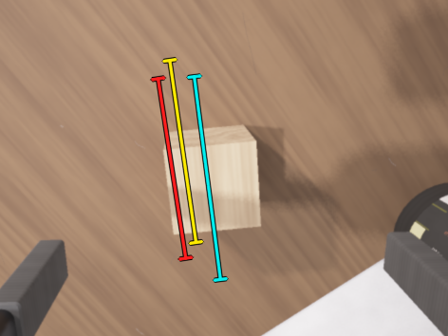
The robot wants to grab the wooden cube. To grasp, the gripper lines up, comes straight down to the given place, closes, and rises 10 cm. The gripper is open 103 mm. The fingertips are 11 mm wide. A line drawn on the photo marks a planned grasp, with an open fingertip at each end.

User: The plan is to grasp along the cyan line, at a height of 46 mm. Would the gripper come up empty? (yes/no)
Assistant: yes
